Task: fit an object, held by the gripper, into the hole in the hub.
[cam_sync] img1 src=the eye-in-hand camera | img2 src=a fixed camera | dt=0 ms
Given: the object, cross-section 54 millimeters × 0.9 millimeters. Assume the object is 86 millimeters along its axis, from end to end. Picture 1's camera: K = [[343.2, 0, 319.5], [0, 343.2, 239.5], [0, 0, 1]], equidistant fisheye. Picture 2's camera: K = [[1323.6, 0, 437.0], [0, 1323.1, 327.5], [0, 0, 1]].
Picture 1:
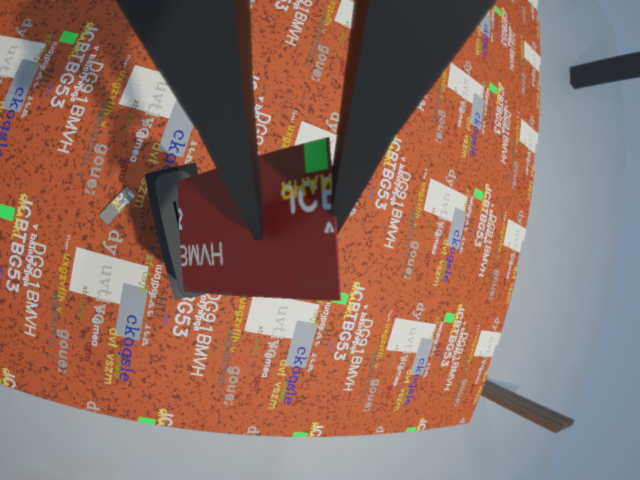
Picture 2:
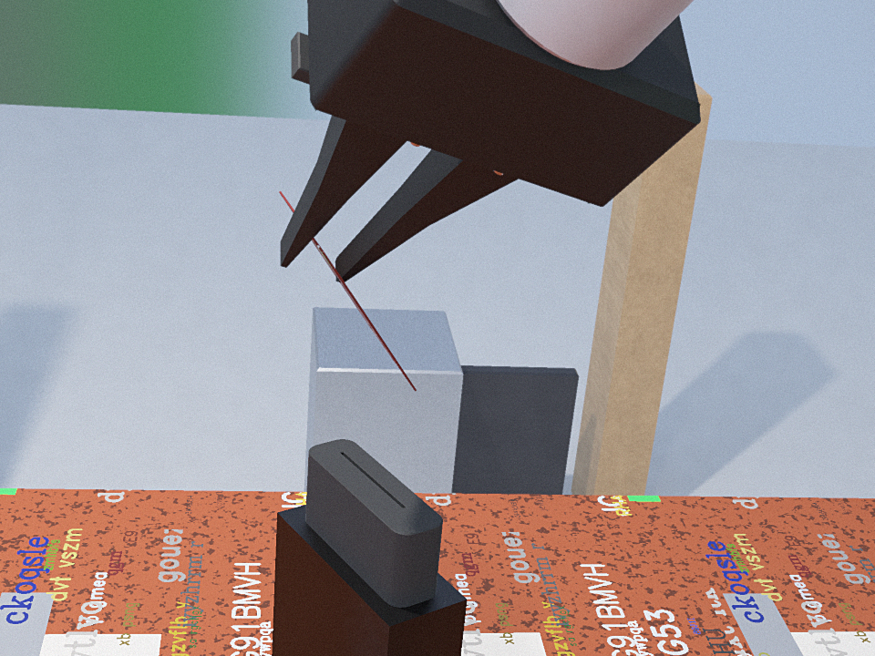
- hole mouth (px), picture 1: [183, 241]
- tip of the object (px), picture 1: [180, 236]
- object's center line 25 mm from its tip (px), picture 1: [212, 232]
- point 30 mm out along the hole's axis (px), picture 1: [183, 245]
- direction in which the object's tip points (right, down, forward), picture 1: [-0.84, 0.06, 0.54]
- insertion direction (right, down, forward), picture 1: [-0.40, -0.08, 0.91]
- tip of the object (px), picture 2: [392, 357]
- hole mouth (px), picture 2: [372, 478]
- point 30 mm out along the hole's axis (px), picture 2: [376, 422]
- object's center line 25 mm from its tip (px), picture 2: [367, 320]
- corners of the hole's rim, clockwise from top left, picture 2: [341, 453], [344, 452], [405, 505], [402, 506]
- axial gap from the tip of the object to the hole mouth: 66 mm
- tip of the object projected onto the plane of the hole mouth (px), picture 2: [382, 486]
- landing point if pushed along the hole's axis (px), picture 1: [179, 229]
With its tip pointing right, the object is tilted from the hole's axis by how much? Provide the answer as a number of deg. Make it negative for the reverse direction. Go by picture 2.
28.3
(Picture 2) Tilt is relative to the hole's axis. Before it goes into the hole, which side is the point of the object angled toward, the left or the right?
It's angled toward the right.
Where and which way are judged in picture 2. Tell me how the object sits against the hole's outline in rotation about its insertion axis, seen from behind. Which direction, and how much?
Clockwise, 12.3 degrees
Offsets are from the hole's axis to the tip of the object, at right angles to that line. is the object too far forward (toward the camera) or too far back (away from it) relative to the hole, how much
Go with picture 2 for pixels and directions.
too far forward, 7 mm
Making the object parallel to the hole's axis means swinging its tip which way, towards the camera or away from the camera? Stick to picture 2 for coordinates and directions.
towards
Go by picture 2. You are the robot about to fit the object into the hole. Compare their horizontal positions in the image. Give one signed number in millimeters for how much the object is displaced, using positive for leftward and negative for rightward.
-5 mm
